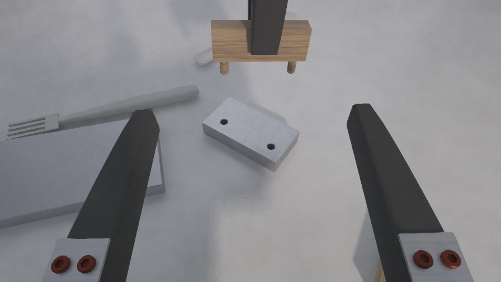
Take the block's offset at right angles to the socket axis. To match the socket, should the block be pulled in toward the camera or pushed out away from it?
Pulled in
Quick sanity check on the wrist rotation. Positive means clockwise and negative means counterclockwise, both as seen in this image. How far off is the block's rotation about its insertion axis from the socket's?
-38°
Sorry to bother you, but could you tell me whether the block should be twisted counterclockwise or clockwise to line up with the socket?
Clockwise
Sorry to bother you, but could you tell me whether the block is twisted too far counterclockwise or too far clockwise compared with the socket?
Counterclockwise
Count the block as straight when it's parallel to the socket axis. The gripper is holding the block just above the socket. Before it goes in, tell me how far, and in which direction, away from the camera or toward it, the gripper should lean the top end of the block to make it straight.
3 degrees, toward the camera
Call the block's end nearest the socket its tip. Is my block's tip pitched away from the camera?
No.
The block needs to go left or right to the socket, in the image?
Left
